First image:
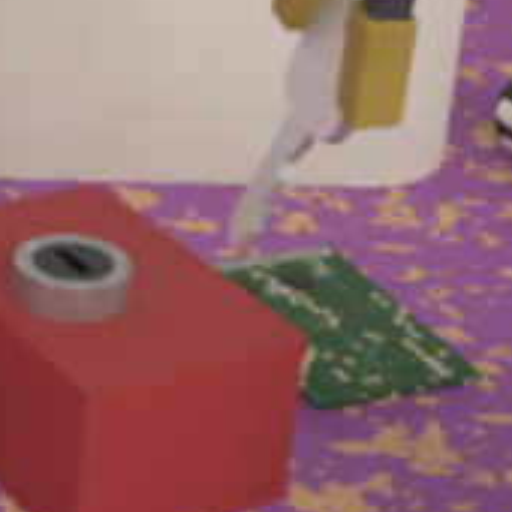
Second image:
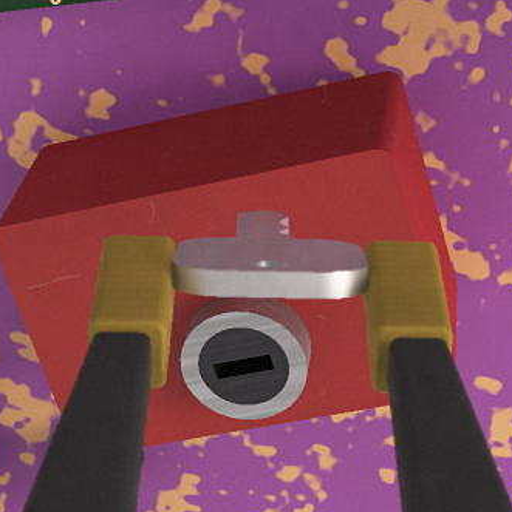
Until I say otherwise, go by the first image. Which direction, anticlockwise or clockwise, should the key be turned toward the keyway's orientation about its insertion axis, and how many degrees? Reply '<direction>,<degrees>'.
anticlockwise,16

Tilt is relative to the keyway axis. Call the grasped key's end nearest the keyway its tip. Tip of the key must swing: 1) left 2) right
2

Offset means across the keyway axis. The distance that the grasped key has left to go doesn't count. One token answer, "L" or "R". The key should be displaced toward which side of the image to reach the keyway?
L

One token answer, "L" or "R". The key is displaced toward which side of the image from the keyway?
R

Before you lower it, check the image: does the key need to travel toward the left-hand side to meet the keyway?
Yes

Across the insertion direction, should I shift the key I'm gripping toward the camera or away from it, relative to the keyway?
I should shift it toward the camera.

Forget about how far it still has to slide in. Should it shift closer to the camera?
Yes
